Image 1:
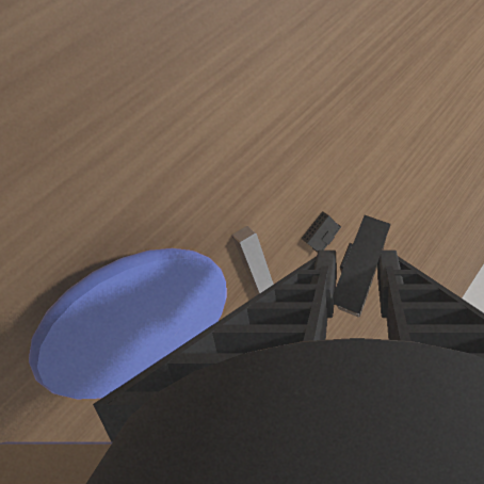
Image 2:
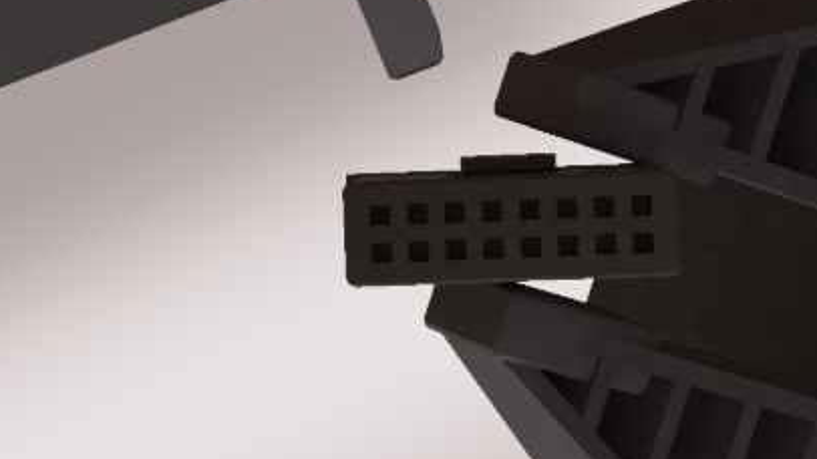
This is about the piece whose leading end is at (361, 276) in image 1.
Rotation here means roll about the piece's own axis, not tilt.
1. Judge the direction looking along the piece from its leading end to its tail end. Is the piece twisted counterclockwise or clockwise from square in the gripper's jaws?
Counterclockwise
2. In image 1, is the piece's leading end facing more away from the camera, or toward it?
Away
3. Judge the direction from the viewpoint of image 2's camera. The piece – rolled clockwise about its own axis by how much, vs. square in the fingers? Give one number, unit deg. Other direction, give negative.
-21
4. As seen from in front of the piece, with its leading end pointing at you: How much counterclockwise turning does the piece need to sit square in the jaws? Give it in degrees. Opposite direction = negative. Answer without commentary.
-21
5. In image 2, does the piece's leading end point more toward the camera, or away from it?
Toward
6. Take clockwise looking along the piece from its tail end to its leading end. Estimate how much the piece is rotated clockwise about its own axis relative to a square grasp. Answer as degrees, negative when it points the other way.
21
